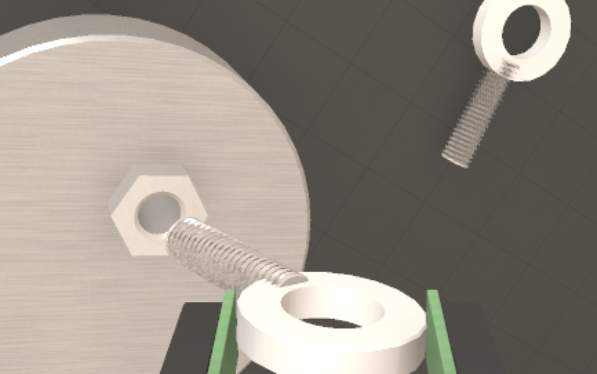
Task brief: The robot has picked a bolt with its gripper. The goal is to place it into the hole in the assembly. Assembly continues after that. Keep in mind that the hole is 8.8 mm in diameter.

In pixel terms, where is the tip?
(184,238)
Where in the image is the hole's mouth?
(160,215)
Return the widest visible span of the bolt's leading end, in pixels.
46
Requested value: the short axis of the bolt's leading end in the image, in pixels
36
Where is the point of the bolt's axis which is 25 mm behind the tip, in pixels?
(273,290)
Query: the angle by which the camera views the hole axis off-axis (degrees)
25
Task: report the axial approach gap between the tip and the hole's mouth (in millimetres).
30.7
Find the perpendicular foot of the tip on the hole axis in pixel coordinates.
(188,285)
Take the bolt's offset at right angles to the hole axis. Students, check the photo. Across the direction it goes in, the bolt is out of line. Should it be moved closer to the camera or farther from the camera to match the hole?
Farther
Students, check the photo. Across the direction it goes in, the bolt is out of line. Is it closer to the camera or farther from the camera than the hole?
Closer
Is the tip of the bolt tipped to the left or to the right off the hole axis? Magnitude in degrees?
21° left
